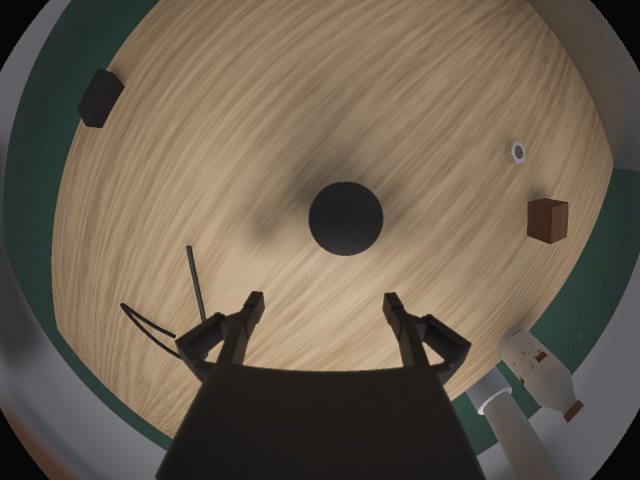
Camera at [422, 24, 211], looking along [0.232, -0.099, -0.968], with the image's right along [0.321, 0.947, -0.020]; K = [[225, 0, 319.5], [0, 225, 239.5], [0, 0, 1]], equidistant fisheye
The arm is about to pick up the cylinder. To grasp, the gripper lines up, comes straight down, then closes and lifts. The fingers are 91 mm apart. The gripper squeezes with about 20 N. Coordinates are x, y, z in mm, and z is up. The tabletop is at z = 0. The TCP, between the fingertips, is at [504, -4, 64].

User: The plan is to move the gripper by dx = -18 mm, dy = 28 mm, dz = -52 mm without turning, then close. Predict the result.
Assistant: A finger catches its edge, and pushes it aside.
